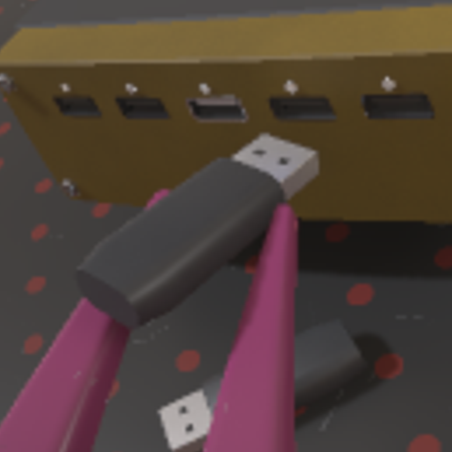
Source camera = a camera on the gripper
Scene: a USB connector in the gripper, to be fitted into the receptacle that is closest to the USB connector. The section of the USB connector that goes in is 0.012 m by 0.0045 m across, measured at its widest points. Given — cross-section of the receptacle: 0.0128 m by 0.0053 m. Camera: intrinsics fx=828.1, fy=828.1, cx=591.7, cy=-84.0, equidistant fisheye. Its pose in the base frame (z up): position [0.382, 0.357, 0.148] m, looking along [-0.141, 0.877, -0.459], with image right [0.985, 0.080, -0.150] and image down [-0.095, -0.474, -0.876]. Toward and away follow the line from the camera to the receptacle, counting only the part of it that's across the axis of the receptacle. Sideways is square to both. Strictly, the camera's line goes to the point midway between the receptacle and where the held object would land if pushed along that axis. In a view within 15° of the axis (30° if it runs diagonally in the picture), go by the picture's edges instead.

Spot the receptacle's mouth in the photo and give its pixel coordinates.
(301, 108)
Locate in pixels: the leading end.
(291, 152)
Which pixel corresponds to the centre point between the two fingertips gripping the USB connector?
(226, 203)
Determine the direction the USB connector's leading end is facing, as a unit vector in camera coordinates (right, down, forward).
[0.29, -0.23, 0.93]
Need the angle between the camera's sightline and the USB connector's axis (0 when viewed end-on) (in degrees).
48
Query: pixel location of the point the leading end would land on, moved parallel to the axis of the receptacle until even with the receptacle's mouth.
(313, 108)
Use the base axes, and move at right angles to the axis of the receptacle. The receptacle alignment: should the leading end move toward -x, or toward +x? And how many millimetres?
2.8 mm -x
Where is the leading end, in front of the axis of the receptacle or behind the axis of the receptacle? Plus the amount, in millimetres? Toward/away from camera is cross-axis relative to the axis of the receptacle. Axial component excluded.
1.8 mm in front
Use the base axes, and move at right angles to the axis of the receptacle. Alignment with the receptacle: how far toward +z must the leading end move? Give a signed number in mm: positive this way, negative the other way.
0.0
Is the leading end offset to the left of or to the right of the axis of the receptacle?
right
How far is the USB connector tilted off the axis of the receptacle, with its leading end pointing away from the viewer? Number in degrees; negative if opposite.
5
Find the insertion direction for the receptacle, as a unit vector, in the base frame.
[0.00, 1.00, 0.00]
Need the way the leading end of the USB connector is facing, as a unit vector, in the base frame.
[0.18, 0.95, -0.27]
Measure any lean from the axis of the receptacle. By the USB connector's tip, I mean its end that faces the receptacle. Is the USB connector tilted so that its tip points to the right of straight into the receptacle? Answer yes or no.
yes
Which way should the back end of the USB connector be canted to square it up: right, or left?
It should be canted right.
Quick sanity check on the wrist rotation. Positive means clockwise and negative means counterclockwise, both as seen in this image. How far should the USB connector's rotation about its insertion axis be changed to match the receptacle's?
-10°
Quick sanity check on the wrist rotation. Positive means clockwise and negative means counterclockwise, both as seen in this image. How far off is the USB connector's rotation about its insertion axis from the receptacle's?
10°
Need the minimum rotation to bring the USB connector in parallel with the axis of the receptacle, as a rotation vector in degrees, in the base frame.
[16, 0, 11]
